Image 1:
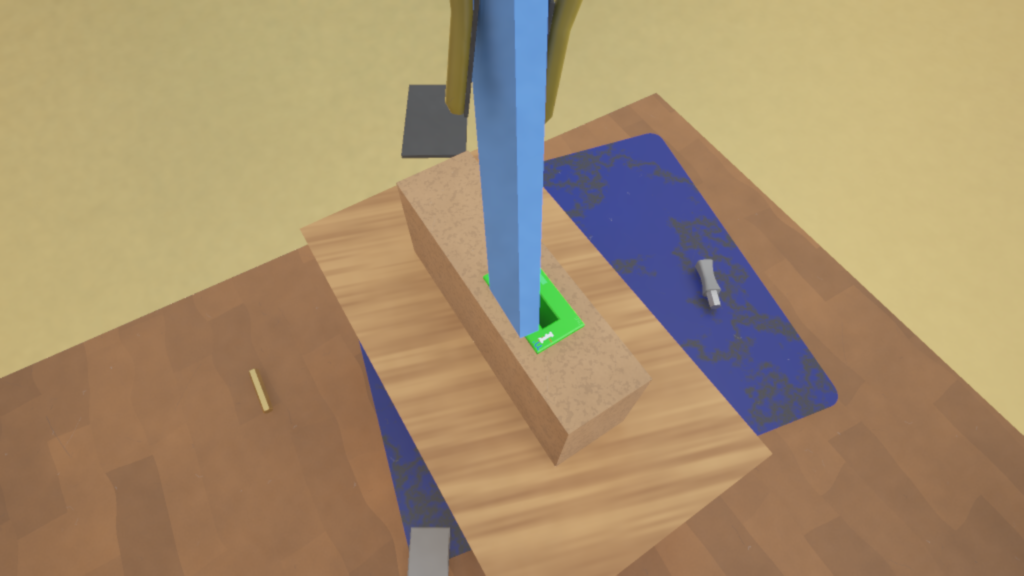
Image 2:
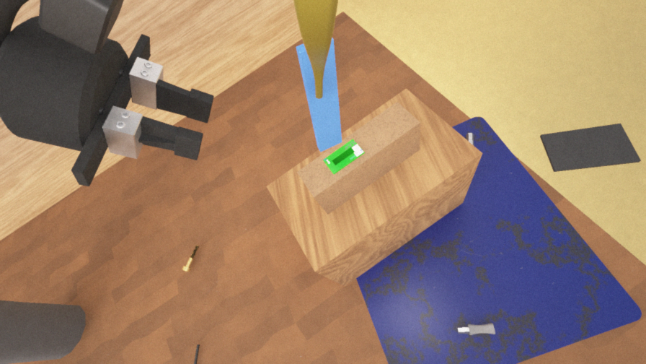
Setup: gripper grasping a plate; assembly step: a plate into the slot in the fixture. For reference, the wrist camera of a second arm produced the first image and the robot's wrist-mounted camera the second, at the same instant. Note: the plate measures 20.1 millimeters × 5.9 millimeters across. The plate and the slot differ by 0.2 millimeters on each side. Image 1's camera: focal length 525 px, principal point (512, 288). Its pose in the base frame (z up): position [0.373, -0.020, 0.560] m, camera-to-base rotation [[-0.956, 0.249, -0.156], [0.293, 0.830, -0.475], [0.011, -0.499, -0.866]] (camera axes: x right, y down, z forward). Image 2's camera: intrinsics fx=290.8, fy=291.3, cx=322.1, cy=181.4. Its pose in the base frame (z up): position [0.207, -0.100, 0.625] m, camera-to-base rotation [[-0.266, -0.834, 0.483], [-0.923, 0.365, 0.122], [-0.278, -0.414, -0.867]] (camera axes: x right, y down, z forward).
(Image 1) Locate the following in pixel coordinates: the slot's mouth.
(532, 299)

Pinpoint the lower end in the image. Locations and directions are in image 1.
(513, 309)

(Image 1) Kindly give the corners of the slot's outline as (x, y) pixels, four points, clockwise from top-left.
(507, 280), (523, 271), (558, 318), (542, 328)

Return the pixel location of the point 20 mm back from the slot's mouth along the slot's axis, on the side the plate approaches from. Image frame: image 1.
(535, 265)

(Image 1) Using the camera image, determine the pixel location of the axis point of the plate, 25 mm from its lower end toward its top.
(511, 250)

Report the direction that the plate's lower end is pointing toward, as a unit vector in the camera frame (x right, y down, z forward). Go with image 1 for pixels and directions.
[0.02, 0.64, 0.77]

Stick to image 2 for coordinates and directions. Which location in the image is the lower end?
(329, 144)

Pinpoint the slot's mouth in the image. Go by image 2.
(343, 155)

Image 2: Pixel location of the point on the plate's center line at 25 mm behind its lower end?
(327, 126)

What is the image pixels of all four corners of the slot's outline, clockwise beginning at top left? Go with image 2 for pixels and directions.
(331, 160), (350, 146), (354, 151), (335, 165)

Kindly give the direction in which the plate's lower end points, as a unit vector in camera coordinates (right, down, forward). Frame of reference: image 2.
[0.11, 0.45, 0.88]

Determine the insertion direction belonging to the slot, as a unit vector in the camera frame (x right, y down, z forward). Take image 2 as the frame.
[0.28, 0.41, 0.87]

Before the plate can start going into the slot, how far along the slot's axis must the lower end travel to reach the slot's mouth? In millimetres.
10 mm

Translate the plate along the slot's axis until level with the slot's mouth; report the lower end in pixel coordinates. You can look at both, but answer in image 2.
(332, 150)

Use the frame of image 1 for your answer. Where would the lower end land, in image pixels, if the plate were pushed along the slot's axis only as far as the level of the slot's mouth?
(512, 325)

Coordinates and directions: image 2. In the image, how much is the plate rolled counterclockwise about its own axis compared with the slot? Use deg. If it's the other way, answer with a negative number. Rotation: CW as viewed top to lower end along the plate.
-6

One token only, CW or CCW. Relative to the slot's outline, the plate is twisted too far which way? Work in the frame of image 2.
CW

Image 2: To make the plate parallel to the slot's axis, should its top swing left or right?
left

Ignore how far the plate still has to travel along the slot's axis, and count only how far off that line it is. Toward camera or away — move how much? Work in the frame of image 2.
9 mm toward the camera.

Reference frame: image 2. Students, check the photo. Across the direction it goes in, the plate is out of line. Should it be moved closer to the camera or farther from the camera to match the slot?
Closer

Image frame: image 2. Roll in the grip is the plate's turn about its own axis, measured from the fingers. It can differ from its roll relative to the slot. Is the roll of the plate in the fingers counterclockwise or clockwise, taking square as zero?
counterclockwise

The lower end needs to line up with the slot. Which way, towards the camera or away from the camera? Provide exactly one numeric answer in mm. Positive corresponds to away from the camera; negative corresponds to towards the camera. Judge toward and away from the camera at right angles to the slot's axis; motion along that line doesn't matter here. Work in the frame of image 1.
10
